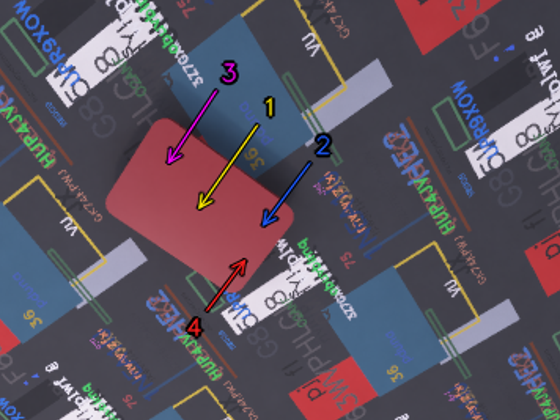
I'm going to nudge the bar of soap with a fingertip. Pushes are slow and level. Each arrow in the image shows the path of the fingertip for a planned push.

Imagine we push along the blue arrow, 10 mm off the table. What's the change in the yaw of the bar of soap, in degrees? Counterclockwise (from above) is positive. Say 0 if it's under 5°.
-20
